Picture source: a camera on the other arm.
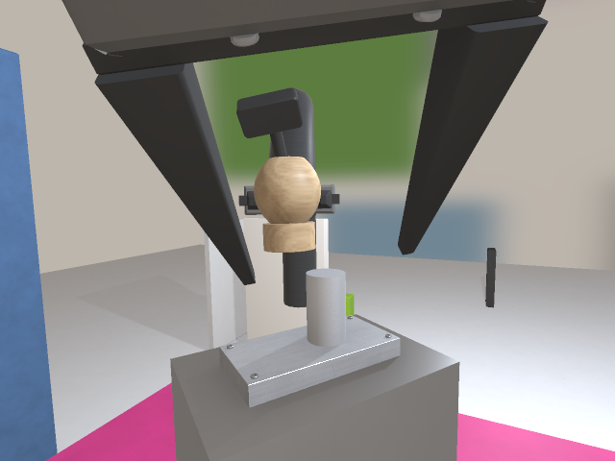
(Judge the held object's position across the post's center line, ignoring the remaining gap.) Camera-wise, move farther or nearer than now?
Nearer
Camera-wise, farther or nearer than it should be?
Farther
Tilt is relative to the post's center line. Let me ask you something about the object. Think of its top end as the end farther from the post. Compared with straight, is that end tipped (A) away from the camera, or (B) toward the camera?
A
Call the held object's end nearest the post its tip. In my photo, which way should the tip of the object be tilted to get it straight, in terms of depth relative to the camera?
Away from the camera
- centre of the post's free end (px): (325, 272)
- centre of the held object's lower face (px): (289, 249)
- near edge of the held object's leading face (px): (288, 252)
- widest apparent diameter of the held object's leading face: 52 px
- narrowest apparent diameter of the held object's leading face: 6 px
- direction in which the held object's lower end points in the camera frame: [0.03, 1.00, 0.07]
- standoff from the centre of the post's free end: 0.0143 m
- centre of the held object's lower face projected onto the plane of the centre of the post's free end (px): (290, 269)
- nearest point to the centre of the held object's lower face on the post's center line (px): (325, 251)
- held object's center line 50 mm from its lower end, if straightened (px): (288, 175)
